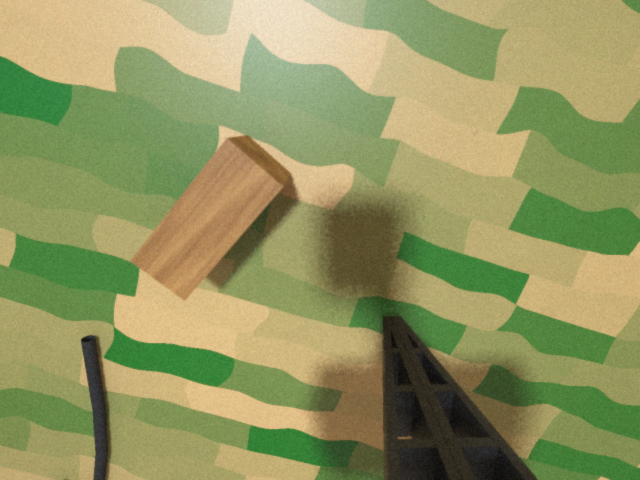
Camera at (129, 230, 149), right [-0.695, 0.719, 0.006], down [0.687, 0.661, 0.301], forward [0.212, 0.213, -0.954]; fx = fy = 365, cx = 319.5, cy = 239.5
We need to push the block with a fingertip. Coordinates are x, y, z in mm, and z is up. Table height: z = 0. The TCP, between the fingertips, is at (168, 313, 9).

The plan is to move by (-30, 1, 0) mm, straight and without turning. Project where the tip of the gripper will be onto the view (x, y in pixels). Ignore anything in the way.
(445, 284)

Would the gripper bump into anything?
No

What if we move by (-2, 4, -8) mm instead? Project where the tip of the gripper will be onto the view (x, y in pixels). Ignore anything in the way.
(397, 322)
